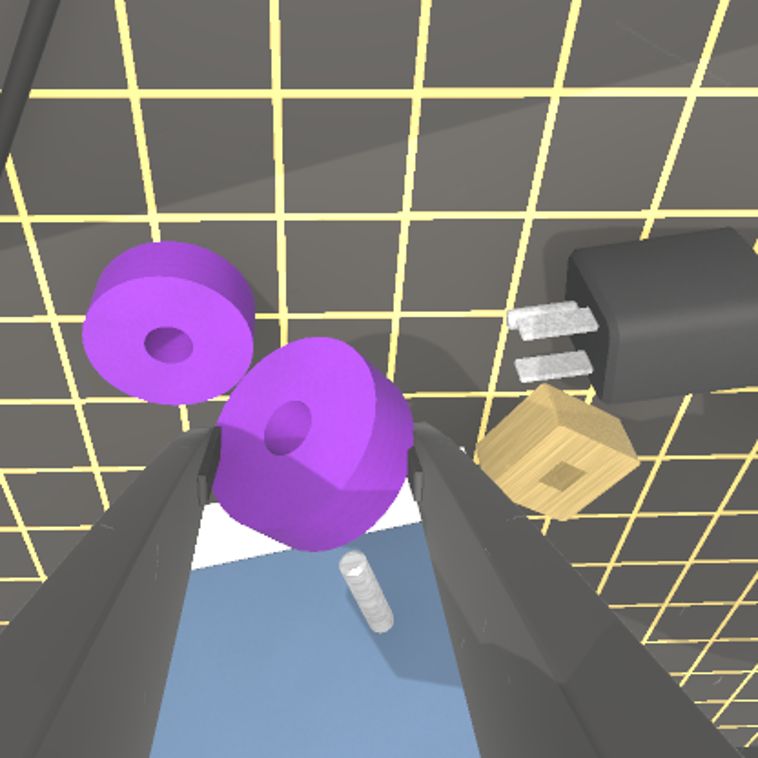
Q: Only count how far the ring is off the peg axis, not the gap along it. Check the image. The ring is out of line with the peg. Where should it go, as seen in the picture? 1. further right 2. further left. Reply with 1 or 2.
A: 2
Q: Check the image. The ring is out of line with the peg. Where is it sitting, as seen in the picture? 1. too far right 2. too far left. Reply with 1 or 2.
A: 1
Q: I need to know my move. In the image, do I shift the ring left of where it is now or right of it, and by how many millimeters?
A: Left of it, 5.4 mm
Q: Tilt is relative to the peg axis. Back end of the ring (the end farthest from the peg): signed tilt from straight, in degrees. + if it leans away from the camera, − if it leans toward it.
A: -5°
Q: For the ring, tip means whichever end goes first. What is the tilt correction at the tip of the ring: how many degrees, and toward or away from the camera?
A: 5° toward the camera
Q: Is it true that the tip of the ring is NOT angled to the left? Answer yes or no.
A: yes
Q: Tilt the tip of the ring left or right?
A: Left
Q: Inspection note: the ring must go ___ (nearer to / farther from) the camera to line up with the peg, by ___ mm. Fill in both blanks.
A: Nearer to, 4.0 mm
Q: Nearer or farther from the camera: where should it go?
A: nearer
